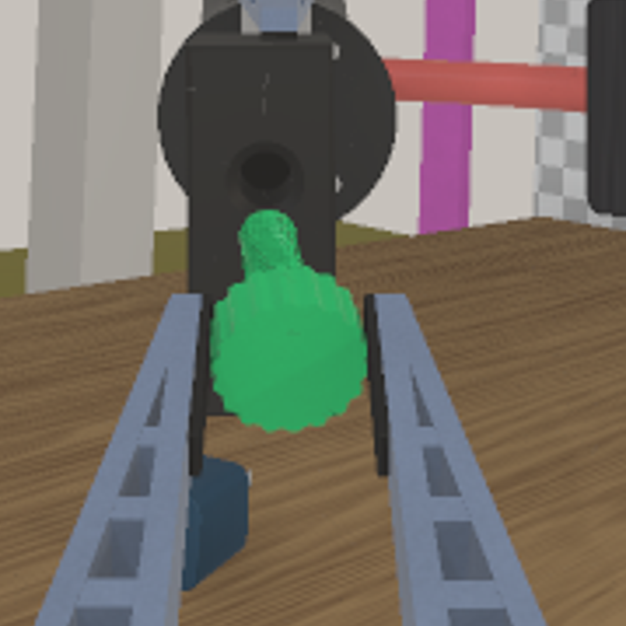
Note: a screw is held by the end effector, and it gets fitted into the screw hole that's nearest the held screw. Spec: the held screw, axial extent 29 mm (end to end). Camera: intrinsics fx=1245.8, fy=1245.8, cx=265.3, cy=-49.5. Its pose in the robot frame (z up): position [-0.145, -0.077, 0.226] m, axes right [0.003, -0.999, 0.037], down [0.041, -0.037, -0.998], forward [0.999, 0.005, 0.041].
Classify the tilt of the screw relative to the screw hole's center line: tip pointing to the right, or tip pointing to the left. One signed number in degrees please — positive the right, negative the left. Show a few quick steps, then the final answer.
Tip at (266, 232)
20 mm back along its center line: (283, 322)
If it were straight, that would be at (266, 269)
The difference has a component of 16.7 px to the right
At about 7.93 px/mm, that's 16.7 / 7.93 = 2.1 mm
Its tail end leans asin(2.1 / 20) = 6° that way, so its tip points to the left
So: -6
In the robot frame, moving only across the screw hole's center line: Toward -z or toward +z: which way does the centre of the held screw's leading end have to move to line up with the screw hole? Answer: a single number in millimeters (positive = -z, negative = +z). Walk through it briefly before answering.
Move to the right ≈ -0.3 mm, along [0.00, -1.00, 0.04]
Move toward the bottom of the picture ≈ -4.6 mm, along [0.04, -0.04, -1.00]
z: -0.3 × 0.04 + -4.6 × -1.0 = 4.6 mm
So: -4.6
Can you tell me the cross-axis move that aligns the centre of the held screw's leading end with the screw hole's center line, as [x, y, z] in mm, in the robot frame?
[-0.2, 0.5, 4.6]
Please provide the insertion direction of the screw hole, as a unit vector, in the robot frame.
[1.00, 0.00, 0.04]
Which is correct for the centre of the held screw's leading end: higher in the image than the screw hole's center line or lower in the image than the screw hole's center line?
Lower
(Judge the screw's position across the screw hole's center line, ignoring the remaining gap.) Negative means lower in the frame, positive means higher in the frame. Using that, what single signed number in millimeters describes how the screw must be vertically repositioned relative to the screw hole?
+4.6 mm
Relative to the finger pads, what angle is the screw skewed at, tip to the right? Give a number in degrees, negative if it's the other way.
-7
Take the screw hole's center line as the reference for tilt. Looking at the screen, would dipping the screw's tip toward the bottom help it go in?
Yes
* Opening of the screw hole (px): (265, 181)
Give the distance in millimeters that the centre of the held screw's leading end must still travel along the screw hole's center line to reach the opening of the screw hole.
Can't tell exactly from nearly end-on: about 12 to 32 mm. A side view would help.
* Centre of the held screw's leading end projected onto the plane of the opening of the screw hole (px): (267, 211)
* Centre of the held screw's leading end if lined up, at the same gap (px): (264, 200)
